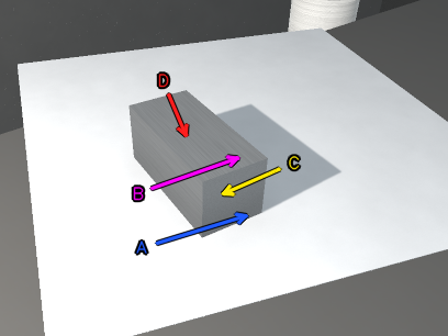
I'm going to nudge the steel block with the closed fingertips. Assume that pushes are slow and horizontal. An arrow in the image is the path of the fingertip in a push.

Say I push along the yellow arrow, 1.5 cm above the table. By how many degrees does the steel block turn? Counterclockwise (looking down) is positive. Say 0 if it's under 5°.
-29

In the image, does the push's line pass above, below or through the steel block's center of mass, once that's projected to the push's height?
Below it

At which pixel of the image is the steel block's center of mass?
(193, 157)

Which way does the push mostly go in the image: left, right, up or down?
left

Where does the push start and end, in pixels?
From (279, 169) to (223, 193)
